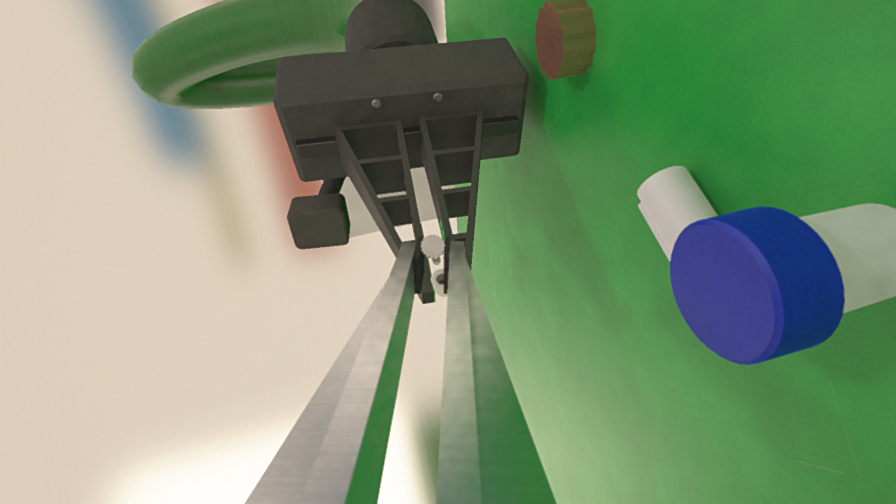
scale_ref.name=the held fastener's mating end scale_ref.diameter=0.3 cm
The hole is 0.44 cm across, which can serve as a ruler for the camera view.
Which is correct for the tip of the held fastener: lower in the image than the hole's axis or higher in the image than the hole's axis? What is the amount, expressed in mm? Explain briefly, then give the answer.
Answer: Leading end at (436, 261), hole at (442, 278)
Gap along the axis ≈ 16.4 mm
Pushed straight in, it lands at (438, 269)
Its miss has a component of 9.6 px toward the top of the picture
Scale that way ≈ 2.55 px/mm
Offset = 9.6 / 2.55 = 3.8 mm
Answer: Higher, 3.8 mm
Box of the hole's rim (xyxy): [436, 273, 447, 284]
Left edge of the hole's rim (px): (436, 278)
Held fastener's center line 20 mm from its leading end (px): (433, 248)
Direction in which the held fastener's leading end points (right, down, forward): [0.00, 0.21, 0.98]
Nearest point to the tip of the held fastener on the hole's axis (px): (440, 271)
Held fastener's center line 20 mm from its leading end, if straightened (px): (433, 248)
